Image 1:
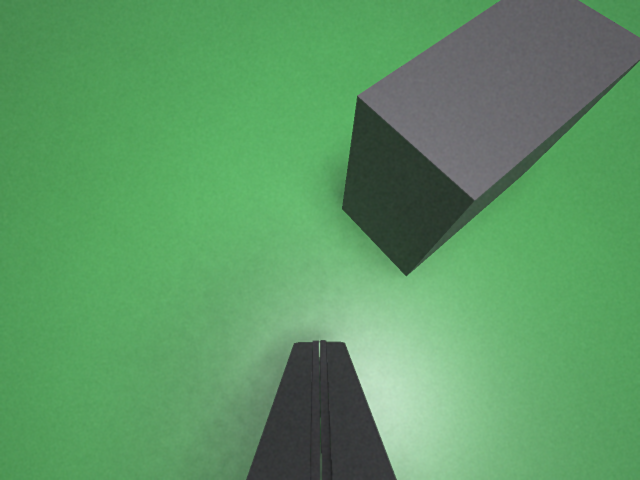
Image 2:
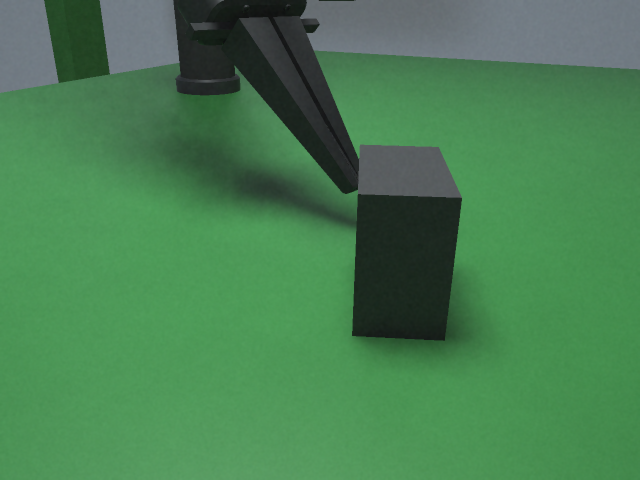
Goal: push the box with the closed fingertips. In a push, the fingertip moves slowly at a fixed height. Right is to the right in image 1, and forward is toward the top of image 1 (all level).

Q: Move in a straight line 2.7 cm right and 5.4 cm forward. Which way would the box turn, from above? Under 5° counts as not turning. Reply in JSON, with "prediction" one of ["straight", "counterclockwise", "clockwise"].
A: {"prediction": "clockwise"}

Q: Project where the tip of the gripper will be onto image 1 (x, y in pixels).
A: (396, 192)
